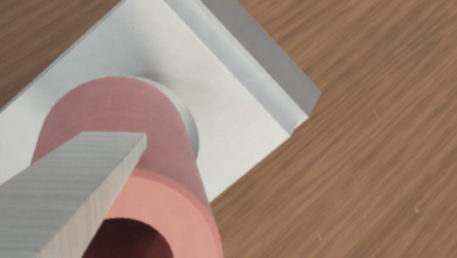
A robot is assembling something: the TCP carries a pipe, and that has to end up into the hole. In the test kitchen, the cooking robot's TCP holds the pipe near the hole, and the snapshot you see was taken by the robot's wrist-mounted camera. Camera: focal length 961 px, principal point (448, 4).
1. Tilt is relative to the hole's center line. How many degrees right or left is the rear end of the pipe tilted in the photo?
22° right.
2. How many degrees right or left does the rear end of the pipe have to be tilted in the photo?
22° left.
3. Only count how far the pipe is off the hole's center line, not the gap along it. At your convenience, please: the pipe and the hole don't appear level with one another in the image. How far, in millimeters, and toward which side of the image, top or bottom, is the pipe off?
Toward the top, 7.1 mm
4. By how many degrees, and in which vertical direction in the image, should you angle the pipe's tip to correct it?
7° up
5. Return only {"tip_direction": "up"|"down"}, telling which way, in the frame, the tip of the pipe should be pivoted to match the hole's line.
{"tip_direction": "up"}
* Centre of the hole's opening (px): (134, 138)
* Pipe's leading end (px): (113, 145)
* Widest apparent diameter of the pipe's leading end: 150 px
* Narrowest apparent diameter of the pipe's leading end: 136 px
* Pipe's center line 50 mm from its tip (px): (114, 205)
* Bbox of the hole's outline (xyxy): [70, 76, 198, 198]
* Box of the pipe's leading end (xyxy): [38, 76, 186, 214]
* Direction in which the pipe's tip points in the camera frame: [-0.33, -0.11, 0.94]
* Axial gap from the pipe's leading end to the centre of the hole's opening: 2.23 cm
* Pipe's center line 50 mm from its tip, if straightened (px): (19, 241)
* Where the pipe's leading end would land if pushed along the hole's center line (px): (144, 114)
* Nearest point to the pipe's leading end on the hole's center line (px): (103, 171)
